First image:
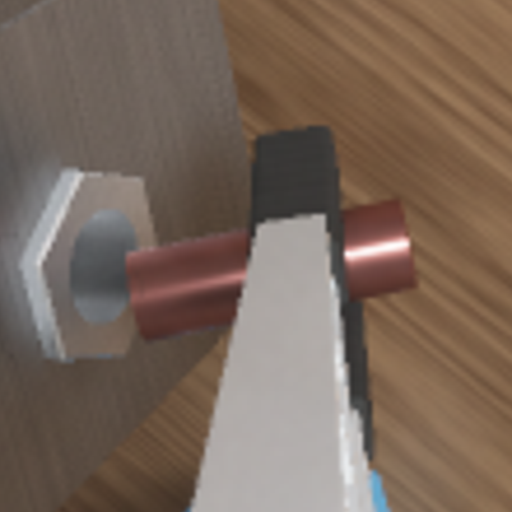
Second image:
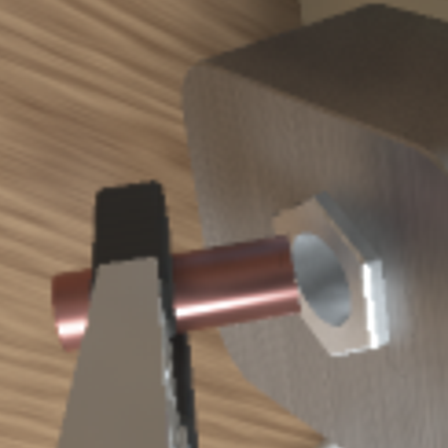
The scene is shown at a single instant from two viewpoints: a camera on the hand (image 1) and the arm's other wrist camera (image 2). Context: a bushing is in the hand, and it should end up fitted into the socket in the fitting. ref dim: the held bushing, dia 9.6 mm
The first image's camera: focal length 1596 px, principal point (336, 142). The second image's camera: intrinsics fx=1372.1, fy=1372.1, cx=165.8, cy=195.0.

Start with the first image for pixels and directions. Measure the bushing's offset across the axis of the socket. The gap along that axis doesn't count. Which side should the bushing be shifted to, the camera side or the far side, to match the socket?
The camera side, 0.8 mm.

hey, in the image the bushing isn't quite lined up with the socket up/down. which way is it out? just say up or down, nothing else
down

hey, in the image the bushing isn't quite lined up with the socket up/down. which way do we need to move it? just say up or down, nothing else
up

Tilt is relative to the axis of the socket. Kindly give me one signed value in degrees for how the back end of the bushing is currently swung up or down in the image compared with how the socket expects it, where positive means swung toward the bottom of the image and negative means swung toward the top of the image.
-18.0°

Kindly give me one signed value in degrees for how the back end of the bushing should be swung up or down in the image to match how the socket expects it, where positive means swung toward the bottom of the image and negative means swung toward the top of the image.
+18.0°

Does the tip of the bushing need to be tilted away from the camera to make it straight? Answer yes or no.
yes
